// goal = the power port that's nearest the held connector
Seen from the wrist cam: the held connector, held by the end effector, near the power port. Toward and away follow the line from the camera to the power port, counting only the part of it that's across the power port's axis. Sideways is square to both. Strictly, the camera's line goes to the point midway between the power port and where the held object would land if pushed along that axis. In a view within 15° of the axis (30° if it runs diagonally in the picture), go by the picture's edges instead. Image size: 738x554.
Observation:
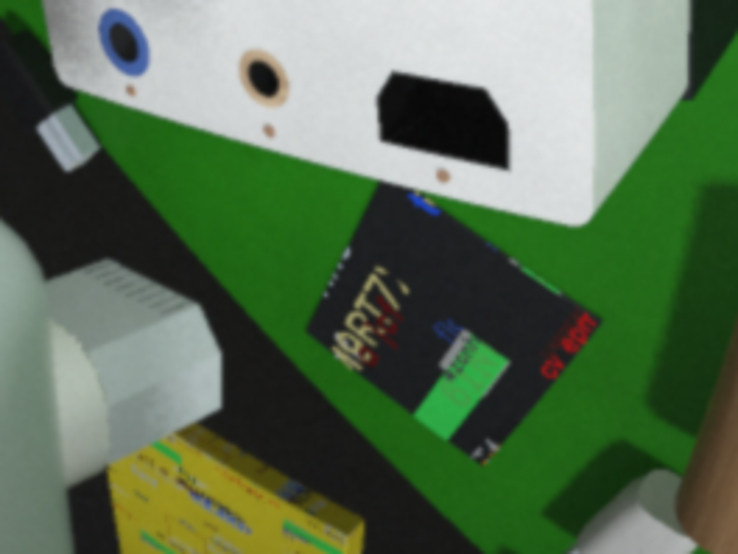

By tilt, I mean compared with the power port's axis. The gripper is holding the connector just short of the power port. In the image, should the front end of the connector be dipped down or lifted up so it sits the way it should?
up
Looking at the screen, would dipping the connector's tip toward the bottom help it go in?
No
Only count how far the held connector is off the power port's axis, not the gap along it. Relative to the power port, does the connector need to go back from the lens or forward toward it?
Forward toward the lens, 4.9 mm.
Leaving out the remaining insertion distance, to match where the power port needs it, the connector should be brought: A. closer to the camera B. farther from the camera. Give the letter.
A
